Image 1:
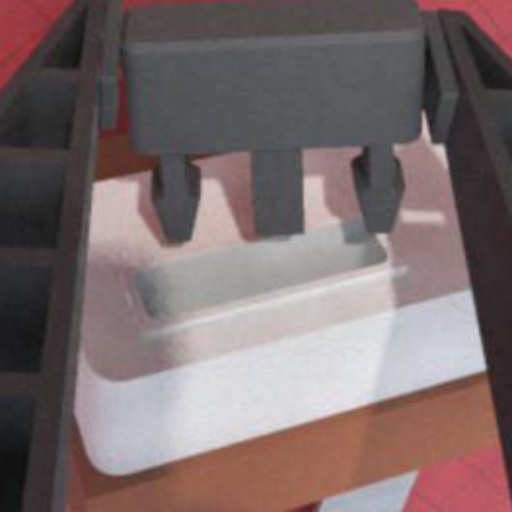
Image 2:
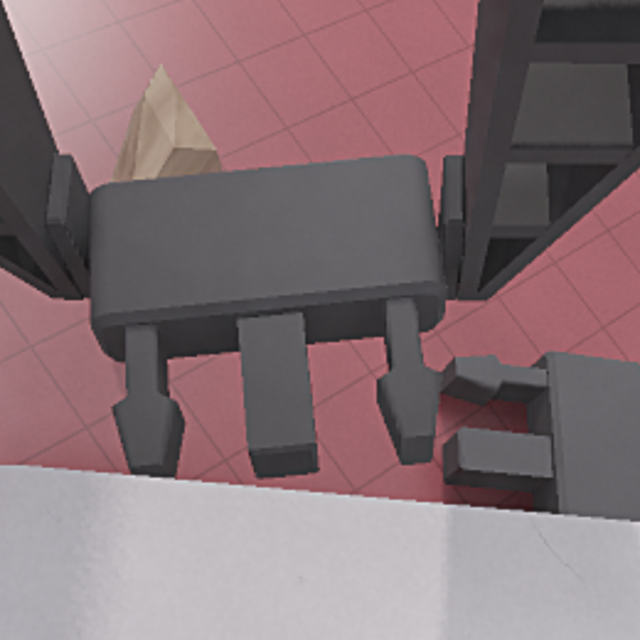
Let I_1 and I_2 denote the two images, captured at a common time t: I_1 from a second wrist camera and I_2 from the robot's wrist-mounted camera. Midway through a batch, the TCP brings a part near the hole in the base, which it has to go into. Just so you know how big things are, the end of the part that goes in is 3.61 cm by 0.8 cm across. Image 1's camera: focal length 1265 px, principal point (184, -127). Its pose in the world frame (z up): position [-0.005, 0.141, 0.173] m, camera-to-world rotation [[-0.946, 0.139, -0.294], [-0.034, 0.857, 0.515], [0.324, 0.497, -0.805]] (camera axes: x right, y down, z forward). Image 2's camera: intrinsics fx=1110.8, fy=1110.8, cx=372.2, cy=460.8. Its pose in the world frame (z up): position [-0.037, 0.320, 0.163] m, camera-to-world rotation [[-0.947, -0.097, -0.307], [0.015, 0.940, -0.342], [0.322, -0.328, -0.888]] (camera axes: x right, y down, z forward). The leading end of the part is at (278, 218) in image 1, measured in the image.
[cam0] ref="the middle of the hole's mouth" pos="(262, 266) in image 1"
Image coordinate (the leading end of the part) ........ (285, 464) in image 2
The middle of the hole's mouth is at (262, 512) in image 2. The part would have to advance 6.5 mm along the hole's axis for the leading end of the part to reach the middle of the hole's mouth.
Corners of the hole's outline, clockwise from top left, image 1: (131, 272), (364, 215), (392, 261), (150, 322)
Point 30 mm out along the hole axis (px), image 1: (277, 111)
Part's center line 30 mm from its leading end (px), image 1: (271, 52)
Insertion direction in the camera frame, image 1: [-0.03, 0.86, 0.51]
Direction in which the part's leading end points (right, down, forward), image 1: [0.06, 0.88, 0.48]
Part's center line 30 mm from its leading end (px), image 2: (264, 232)
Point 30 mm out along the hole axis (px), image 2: (267, 258)
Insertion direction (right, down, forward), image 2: [0.01, 0.94, -0.34]
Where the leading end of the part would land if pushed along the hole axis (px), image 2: (284, 521)
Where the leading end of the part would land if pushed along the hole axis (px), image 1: (274, 249)
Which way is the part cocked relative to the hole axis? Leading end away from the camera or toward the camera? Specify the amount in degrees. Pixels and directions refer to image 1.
Toward, 2°
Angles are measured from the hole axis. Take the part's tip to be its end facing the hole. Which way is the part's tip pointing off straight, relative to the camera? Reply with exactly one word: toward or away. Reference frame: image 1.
toward
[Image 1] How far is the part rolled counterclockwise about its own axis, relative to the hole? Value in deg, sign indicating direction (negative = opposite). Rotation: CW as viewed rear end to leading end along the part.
-19
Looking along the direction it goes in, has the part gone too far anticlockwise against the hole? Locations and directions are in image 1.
No
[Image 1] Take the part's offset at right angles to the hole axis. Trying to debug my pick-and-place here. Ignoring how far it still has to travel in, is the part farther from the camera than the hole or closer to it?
Farther
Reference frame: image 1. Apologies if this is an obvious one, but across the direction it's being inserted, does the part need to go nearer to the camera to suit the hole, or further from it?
nearer
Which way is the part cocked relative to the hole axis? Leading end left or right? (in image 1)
Right
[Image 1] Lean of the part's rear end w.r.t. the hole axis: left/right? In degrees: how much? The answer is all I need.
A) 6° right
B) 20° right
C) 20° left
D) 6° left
D
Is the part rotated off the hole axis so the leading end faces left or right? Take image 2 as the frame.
Right
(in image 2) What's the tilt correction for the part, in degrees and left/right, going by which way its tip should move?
5° left
